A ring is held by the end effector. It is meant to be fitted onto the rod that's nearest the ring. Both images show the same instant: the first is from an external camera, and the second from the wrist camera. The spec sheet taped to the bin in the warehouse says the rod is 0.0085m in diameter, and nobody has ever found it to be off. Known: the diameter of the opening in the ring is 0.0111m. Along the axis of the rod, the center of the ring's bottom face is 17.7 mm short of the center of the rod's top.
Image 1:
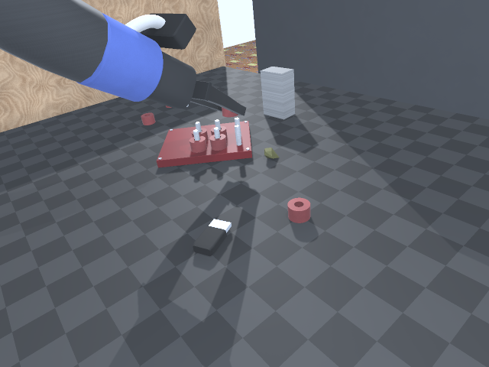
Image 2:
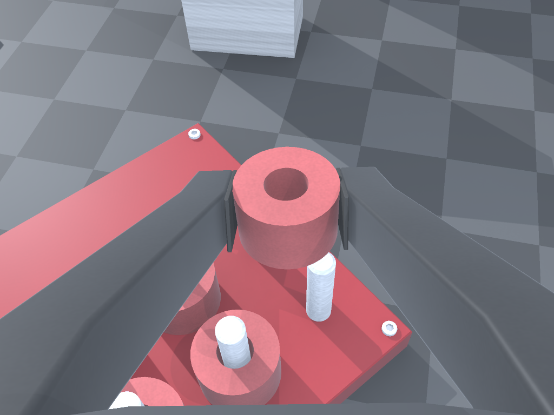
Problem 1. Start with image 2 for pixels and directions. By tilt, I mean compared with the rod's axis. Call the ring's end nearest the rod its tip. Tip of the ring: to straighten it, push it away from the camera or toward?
Away
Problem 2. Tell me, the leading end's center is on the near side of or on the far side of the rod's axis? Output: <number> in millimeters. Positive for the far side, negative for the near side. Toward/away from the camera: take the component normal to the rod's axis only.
-0.9
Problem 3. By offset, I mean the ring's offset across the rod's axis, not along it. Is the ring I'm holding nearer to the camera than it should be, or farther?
It's nearer than it should be.
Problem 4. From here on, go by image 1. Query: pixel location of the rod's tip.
(236, 125)
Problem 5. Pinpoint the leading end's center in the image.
(230, 114)
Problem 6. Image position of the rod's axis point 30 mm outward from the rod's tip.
(234, 108)
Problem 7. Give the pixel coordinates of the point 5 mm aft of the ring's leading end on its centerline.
(230, 111)
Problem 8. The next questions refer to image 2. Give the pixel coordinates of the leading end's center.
(288, 229)
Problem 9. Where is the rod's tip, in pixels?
(321, 260)
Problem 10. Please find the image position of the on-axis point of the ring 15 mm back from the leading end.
(286, 191)
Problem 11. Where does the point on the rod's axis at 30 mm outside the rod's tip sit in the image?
(325, 200)
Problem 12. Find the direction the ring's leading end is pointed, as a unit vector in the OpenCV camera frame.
[0.04, 0.65, 0.76]
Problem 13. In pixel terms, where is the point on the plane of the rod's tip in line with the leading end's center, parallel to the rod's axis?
(289, 262)
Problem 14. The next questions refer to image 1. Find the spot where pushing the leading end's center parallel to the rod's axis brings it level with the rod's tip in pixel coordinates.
(232, 125)
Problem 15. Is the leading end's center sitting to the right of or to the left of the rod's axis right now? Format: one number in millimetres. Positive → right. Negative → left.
-7.5
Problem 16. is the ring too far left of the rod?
yes
